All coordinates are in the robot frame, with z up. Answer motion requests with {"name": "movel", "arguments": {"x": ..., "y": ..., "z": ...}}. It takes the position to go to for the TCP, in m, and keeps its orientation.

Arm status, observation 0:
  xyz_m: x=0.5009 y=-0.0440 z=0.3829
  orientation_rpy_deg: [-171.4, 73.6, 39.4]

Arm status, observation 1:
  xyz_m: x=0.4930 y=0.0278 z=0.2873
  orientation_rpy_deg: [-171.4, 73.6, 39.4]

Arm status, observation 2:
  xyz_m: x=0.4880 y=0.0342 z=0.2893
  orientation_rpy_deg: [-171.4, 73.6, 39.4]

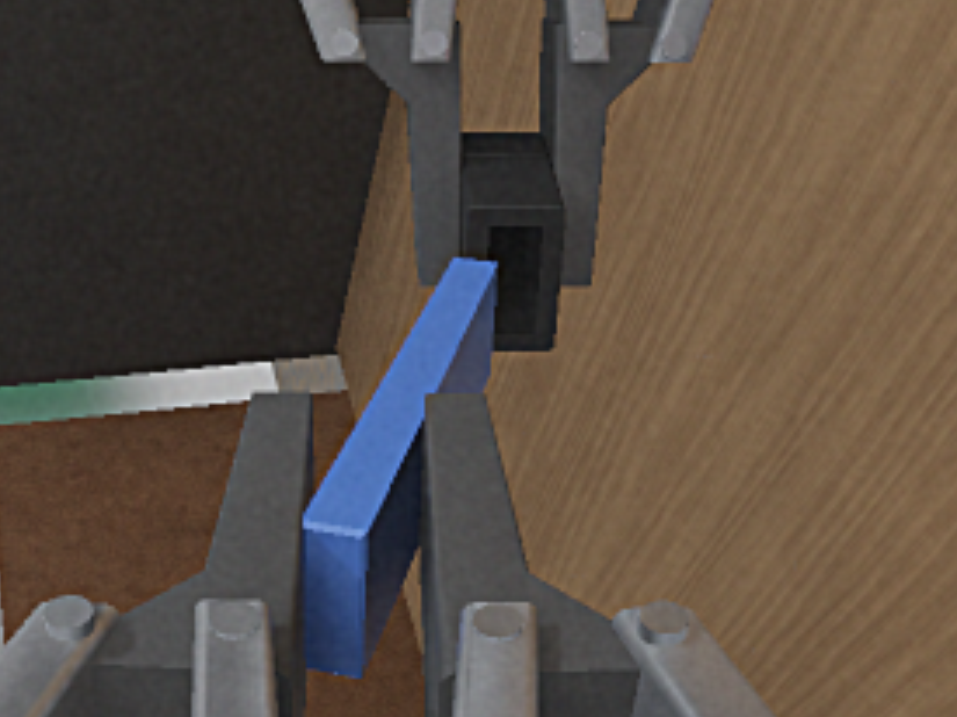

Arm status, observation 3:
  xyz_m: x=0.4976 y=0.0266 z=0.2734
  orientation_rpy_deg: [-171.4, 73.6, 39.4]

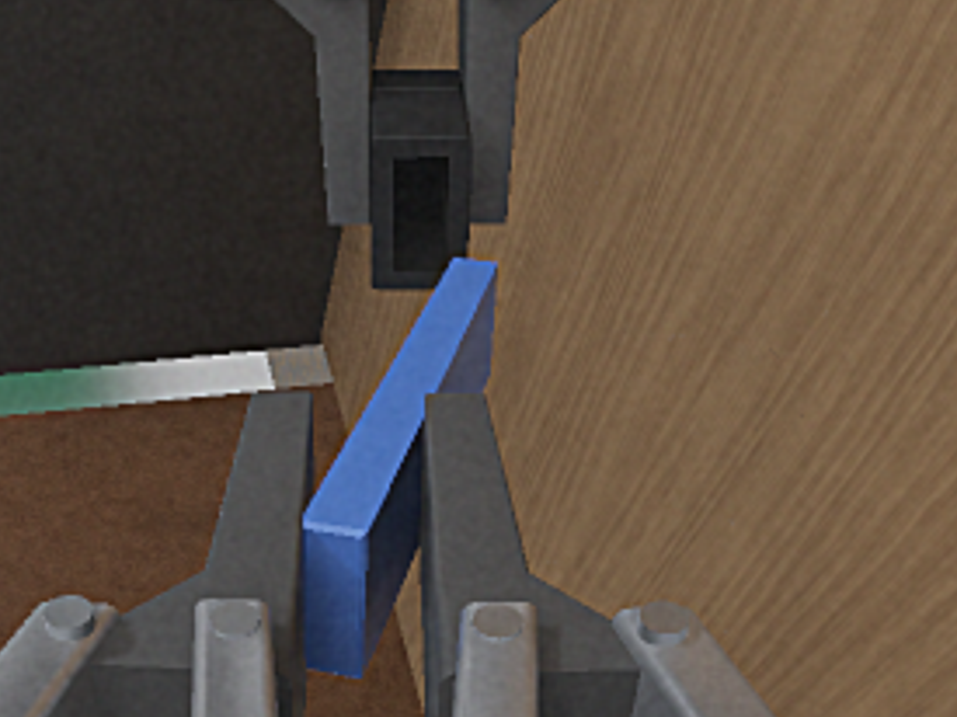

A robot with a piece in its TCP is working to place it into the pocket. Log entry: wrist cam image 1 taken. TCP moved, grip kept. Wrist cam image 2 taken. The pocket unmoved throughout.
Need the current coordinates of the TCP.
x=0.4976 y=0.0266 z=0.2734
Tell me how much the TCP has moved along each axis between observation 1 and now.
x=0.0046 y=-0.0012 z=-0.0139
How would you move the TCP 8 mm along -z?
{"name": "movel", "arguments": {"x": 0.4976, "y": 0.0266, "z": 0.2654}}
